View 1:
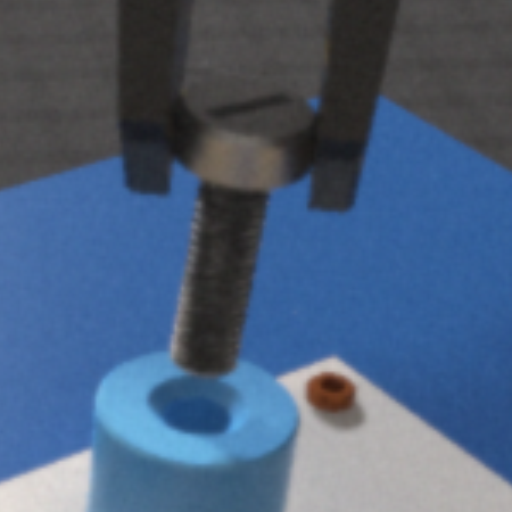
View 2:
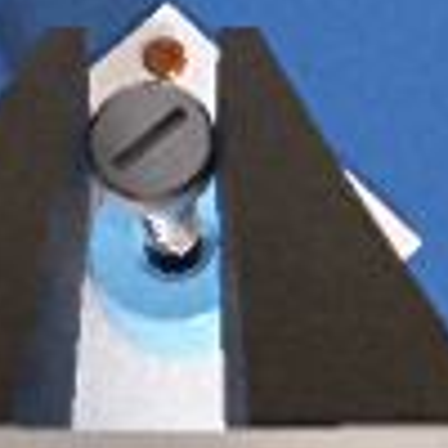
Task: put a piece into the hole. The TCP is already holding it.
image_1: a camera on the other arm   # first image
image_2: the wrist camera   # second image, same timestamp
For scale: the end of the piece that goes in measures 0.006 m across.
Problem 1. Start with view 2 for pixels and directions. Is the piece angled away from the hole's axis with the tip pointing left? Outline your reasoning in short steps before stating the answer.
Tip at [172, 227]
20 mm back along its center line: [154, 155]
If it were straight, that would be at [164, 154]
The difference has a component of 10.4 px left
At about 11.31 px/mm, that's 10.4 / 11.31 = 0.9 mm
Its rear end leans asin(0.9 / 20) = 3° that way, so its tip points right
Answer: No
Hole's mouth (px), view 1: [198, 404]
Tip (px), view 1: [203, 360]
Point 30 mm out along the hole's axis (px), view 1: [237, 89]
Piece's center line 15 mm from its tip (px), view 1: [230, 207]
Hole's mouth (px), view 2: [173, 241]
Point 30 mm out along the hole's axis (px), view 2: [161, 131]
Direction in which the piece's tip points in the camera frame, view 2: [0.07, 0.39, 0.92]
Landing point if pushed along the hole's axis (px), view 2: [173, 241]
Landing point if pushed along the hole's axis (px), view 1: [197, 404]
